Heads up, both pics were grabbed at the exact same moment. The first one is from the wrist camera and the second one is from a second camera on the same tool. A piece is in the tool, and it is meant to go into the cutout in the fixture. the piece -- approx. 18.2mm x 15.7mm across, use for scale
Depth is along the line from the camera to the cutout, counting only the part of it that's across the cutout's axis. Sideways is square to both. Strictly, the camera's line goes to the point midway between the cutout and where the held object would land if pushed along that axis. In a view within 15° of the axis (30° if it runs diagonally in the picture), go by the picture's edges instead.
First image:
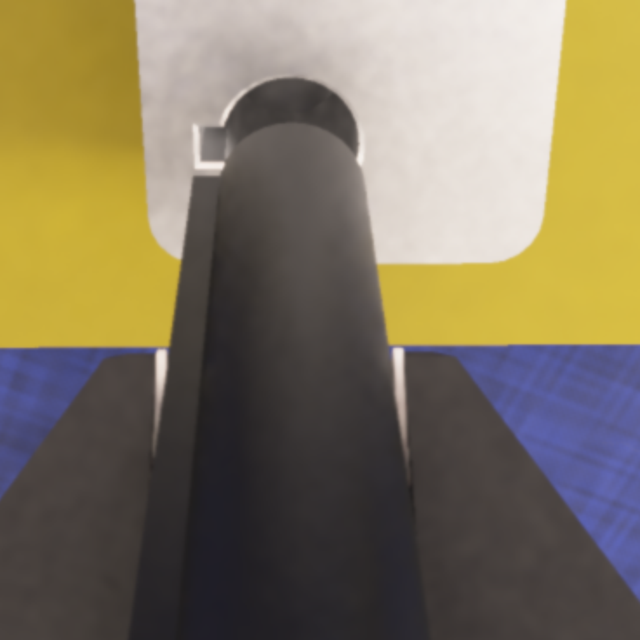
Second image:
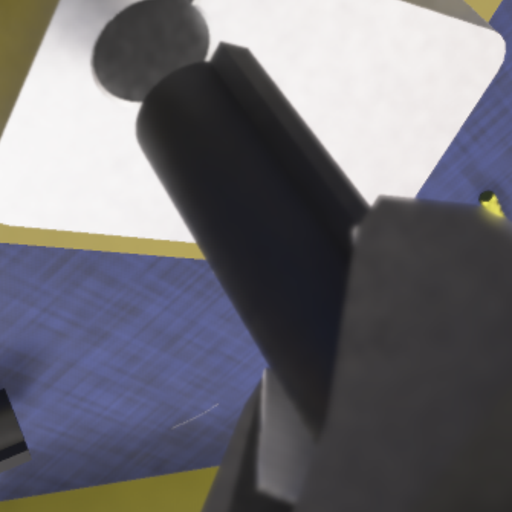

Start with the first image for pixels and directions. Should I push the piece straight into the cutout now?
Yes. It's lined up and straight, so guide it straight in.
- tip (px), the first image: (291, 193)
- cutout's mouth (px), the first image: (290, 146)
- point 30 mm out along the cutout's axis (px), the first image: (293, 261)
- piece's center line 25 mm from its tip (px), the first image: (294, 304)
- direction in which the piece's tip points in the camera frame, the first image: [-0.02, -0.52, 0.86]
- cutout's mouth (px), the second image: (154, 53)
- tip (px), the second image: (196, 116)
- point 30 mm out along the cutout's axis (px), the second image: (252, 200)
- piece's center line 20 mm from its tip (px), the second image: (267, 221)
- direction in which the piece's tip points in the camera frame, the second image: [-0.46, -0.64, 0.61]
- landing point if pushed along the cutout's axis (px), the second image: (155, 53)
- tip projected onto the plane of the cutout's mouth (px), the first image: (290, 145)
